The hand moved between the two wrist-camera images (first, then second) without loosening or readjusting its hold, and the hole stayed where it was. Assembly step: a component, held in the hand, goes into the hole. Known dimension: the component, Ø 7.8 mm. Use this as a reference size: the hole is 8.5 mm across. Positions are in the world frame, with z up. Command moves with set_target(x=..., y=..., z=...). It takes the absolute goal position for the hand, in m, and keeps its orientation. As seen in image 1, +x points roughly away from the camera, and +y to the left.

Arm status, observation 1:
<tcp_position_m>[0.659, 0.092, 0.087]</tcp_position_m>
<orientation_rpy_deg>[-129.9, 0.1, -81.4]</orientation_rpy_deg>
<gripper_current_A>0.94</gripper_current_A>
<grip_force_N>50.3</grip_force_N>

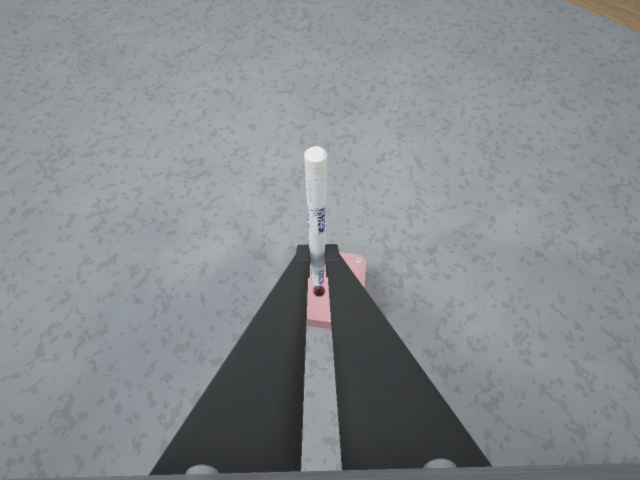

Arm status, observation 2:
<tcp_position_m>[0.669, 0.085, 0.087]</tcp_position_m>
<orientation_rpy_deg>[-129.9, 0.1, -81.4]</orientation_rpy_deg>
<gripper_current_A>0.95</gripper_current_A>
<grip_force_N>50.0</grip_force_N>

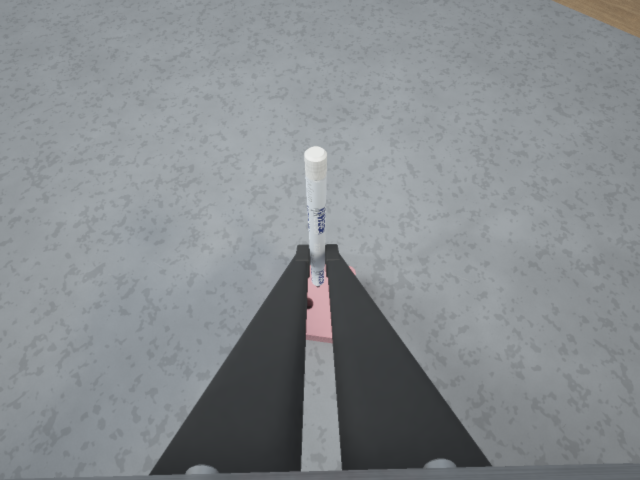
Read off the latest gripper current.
0.95 A

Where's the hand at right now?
[0.669, 0.085, 0.087]
